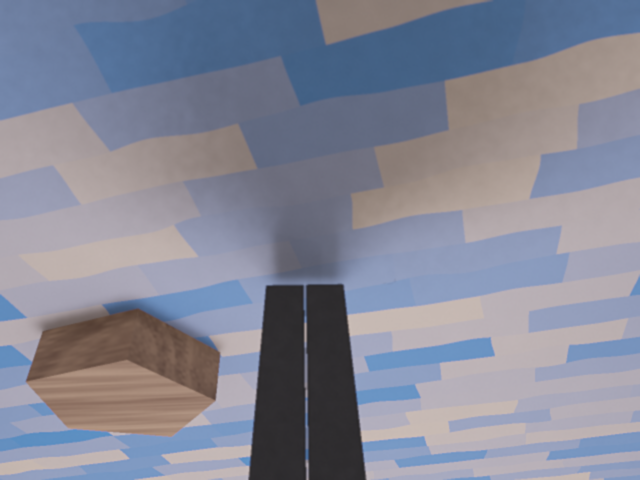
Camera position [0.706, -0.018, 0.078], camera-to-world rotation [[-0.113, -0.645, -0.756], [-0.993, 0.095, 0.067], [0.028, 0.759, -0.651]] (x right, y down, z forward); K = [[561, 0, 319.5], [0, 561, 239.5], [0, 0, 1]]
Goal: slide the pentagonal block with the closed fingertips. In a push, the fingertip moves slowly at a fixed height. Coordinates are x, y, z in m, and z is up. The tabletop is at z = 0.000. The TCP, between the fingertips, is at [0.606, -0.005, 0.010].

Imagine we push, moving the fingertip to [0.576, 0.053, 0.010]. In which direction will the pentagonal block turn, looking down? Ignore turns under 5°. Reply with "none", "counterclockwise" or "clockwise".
counterclockwise

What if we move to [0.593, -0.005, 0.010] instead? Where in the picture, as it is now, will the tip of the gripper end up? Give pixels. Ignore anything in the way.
[312, 336]

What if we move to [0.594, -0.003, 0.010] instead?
[301, 335]
